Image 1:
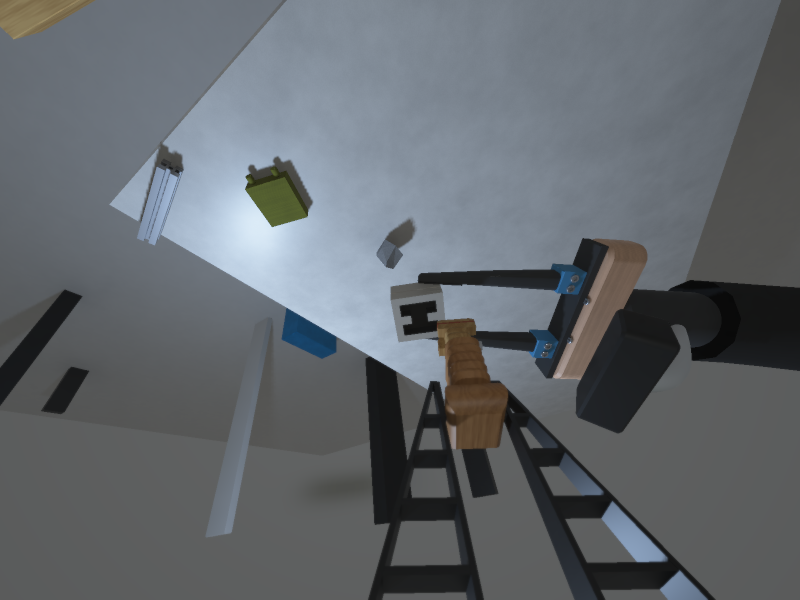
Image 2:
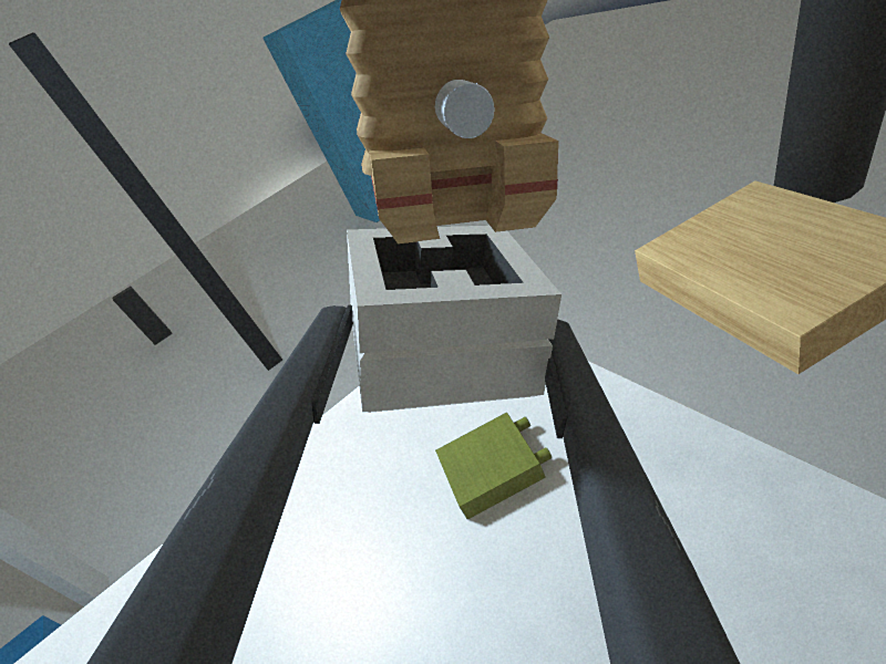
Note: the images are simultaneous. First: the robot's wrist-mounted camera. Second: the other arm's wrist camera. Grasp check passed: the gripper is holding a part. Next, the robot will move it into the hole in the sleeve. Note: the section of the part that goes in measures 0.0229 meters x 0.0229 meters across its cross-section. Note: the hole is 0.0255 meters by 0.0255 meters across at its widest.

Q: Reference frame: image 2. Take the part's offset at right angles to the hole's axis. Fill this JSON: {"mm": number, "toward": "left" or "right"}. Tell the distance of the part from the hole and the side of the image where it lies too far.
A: {"mm": 1.8, "toward": "right"}
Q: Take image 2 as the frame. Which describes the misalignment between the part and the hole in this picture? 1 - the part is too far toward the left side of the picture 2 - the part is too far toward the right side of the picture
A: 2
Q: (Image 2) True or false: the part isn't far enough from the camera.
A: True
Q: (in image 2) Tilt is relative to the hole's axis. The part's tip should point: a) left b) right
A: a
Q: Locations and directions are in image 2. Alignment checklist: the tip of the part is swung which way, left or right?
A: right
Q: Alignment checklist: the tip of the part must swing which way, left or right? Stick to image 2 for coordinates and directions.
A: left
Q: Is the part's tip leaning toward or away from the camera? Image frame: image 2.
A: It's leaning toward the camera.
